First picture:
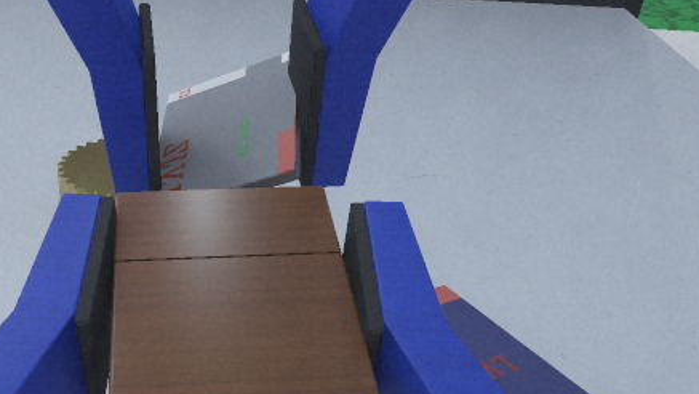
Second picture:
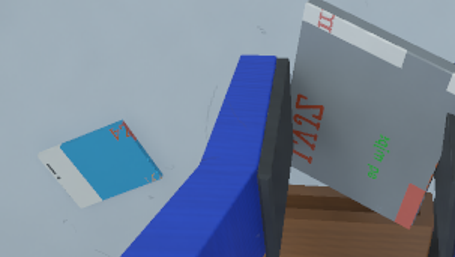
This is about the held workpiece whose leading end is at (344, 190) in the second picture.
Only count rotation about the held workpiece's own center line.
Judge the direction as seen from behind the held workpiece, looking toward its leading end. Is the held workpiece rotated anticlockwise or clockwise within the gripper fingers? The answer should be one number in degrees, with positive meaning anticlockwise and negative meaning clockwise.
-25.4
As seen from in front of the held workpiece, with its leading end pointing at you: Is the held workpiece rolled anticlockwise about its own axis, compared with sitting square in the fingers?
Yes
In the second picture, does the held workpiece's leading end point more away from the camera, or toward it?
Away
